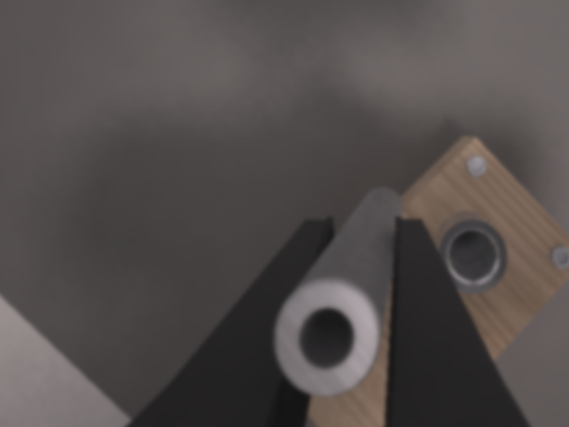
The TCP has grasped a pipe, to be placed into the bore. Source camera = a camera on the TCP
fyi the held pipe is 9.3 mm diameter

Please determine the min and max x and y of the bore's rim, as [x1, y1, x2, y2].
[449, 231, 496, 281]

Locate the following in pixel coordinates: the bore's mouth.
(473, 256)

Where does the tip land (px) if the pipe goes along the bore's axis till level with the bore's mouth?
(386, 200)

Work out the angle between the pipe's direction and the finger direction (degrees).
33°

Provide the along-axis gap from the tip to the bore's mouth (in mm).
11.0 mm

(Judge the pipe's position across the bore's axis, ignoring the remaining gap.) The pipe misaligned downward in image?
No

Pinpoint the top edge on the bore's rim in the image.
(472, 230)

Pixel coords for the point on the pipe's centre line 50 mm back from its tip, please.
(347, 290)

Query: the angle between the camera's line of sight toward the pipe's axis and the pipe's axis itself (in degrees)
11°

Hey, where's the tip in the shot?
(382, 208)
